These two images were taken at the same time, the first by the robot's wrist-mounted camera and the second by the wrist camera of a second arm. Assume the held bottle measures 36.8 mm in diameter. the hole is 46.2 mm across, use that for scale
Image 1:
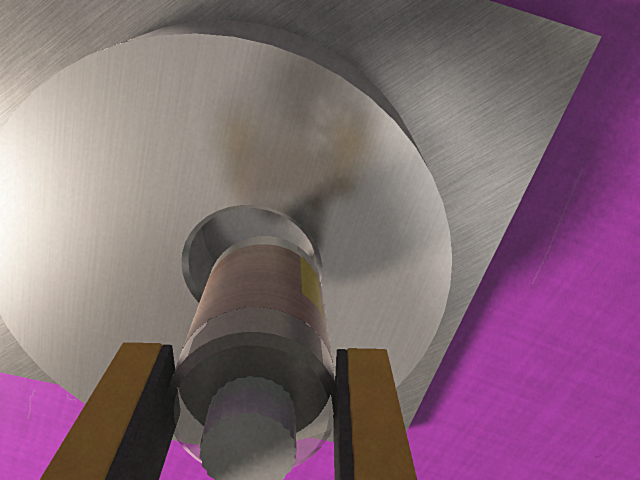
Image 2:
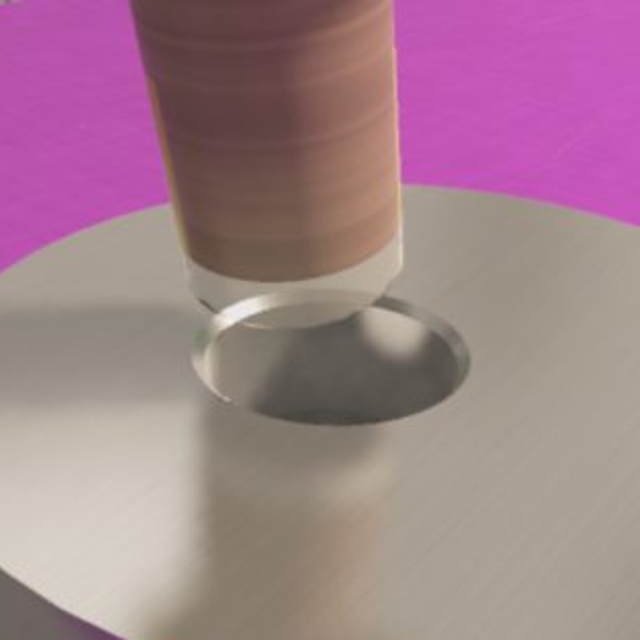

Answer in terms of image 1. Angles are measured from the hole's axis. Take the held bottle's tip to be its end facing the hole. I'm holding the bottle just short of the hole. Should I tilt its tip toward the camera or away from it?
Toward the camera.
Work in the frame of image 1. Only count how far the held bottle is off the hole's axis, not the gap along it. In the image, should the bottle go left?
Yes
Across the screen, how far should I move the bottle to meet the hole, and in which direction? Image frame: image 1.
6 mm to the left
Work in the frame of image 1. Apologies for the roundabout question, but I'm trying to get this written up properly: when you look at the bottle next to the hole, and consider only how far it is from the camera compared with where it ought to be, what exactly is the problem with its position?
It's too close to the camera
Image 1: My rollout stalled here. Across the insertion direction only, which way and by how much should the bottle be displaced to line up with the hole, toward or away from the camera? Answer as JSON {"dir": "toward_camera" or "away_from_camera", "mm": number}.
{"dir": "away_from_camera", "mm": 3}
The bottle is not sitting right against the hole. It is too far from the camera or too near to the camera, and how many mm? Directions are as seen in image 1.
Too near to the camera, by 3 mm.
